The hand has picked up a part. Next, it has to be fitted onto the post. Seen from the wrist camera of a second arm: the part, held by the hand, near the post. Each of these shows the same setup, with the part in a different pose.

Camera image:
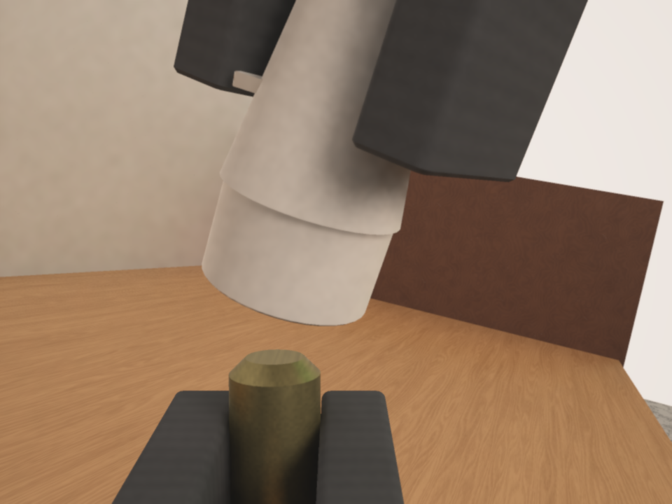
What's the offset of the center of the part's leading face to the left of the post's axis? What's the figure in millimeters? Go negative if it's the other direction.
-1

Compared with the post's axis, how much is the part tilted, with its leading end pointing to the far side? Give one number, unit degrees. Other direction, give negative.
+14

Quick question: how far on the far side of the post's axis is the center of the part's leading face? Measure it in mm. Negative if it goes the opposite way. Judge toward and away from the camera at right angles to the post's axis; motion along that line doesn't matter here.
-1

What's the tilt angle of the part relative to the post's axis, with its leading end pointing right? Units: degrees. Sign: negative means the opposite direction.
-16

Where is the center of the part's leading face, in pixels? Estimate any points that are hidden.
[285, 285]

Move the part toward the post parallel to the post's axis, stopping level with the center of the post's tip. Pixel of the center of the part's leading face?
[285, 358]

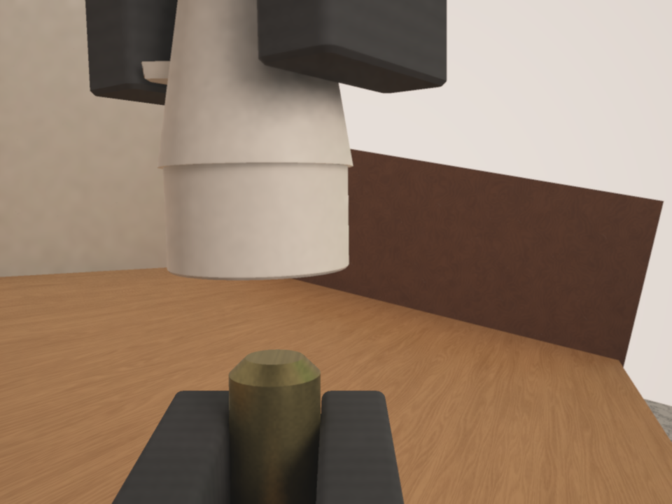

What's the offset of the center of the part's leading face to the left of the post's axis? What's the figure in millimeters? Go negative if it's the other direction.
+2

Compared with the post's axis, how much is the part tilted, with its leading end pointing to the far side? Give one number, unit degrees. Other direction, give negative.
+1

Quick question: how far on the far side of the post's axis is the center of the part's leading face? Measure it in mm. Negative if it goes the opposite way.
-5

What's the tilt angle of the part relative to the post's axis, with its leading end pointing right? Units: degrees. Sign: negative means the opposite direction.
+1

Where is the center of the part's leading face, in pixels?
[259, 267]

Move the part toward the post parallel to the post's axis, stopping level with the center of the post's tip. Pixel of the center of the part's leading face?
[260, 367]

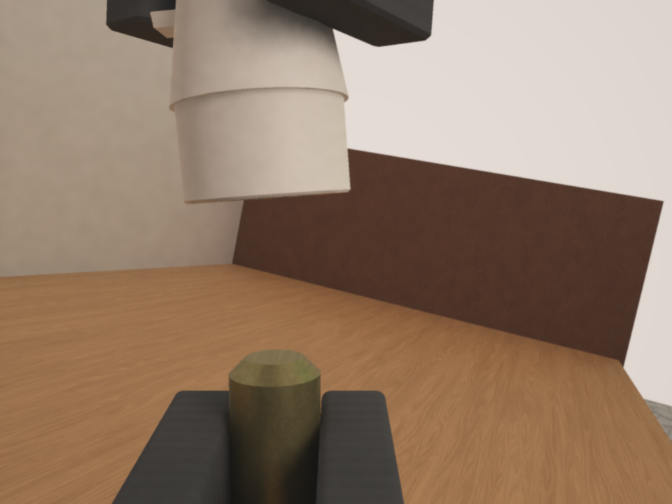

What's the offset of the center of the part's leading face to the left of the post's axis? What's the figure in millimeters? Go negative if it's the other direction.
+1

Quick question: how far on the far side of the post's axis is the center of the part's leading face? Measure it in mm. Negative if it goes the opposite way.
+1

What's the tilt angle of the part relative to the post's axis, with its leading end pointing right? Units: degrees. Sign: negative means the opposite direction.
+4

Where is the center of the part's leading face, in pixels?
[268, 197]

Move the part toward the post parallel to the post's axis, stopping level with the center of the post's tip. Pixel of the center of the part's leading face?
[269, 353]

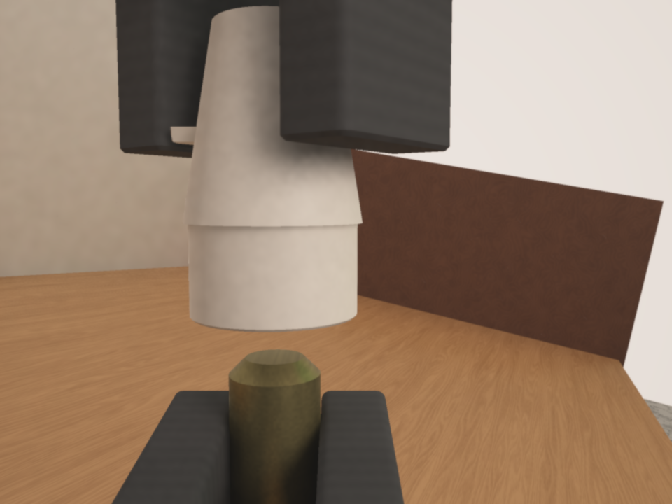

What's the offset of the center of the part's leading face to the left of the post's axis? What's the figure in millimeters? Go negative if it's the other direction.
0

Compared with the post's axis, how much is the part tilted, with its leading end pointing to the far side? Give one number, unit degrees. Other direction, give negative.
0

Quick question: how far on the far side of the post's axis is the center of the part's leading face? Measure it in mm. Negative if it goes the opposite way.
0

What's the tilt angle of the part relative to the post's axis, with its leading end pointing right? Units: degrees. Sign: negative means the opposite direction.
0

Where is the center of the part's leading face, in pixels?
[274, 314]

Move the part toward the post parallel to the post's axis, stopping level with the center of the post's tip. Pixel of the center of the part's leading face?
[274, 356]

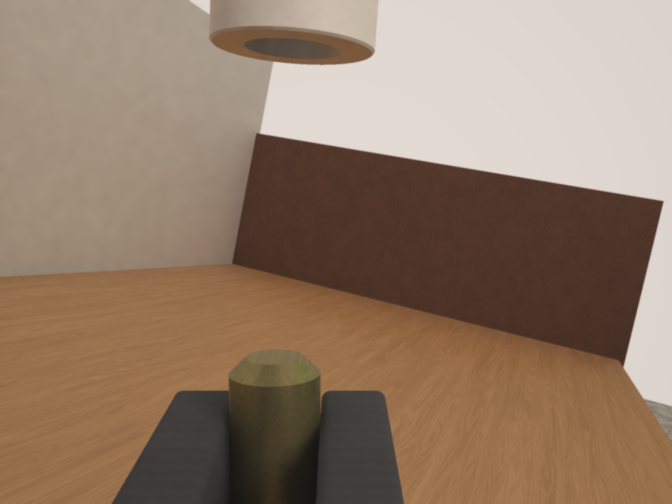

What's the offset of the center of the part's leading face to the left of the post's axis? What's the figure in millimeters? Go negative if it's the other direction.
-2

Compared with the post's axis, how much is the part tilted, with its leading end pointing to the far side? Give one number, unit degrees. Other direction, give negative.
+3

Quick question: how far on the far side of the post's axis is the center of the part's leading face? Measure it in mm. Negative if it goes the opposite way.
+3

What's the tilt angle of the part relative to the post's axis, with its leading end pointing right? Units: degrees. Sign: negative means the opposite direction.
-3

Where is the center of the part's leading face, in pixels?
[292, 49]

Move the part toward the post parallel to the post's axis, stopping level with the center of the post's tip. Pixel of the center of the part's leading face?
[294, 350]

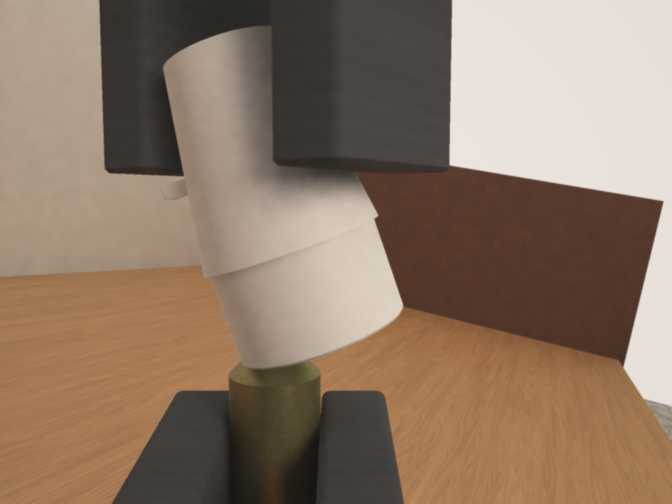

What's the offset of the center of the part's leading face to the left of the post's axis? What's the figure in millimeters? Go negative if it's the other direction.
-6

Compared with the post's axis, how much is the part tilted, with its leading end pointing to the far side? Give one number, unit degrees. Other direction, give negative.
+1

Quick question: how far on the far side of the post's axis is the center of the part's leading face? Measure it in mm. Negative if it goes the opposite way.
-2

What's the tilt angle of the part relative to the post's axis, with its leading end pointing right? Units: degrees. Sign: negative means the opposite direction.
+19

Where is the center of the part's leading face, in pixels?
[322, 333]

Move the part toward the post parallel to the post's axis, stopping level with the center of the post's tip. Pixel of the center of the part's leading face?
[323, 360]
